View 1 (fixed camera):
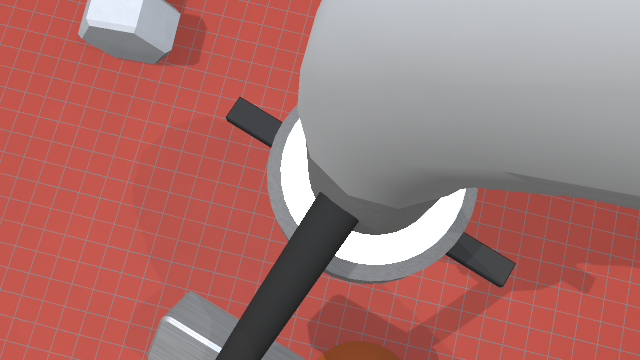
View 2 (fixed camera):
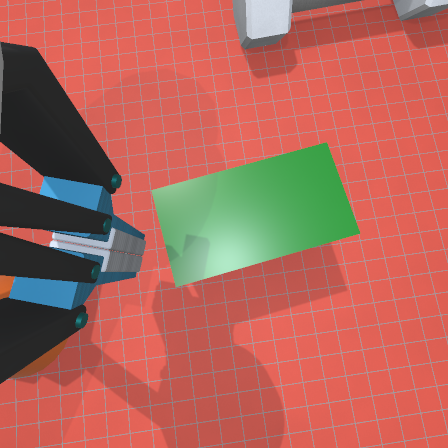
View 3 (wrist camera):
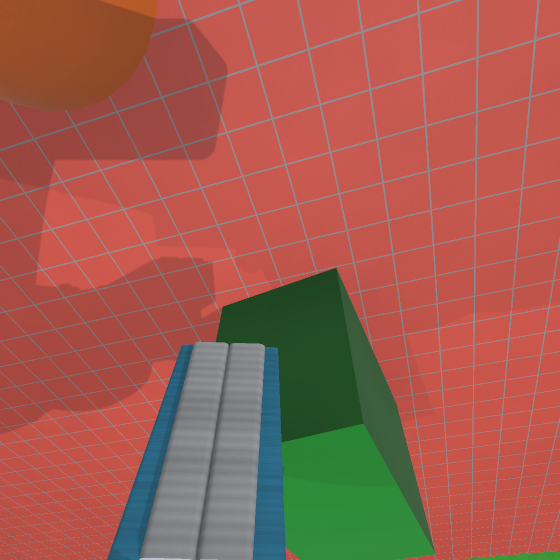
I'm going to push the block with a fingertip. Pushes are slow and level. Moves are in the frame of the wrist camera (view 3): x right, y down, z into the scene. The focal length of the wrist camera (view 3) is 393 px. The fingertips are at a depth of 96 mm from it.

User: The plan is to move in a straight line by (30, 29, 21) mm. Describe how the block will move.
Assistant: It slides, and turns clockwise by about 15° (seen from above).
